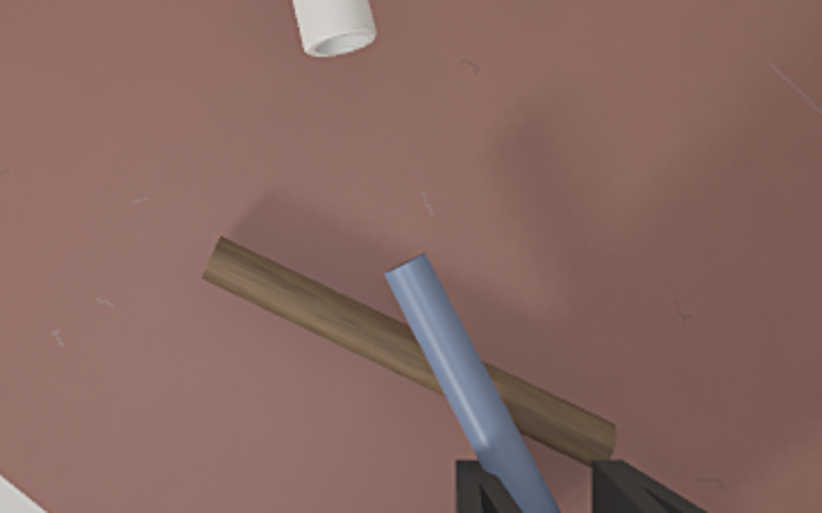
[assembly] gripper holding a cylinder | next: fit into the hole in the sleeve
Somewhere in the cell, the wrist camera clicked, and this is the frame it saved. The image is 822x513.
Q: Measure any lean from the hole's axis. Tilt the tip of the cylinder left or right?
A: Right
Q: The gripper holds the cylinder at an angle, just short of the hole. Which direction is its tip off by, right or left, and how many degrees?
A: Left, 13.9 degrees
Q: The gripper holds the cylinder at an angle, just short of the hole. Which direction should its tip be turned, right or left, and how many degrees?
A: Right, 13.9 degrees
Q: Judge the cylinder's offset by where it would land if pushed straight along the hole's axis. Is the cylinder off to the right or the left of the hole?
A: It's off to the right.
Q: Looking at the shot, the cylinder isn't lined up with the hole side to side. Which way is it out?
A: Right
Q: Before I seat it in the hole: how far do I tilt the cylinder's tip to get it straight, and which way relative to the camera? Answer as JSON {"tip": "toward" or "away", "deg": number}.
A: {"tip": "away", "deg": 6.7}
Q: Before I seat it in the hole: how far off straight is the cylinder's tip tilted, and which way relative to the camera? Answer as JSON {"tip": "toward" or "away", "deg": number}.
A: {"tip": "toward", "deg": 6.7}
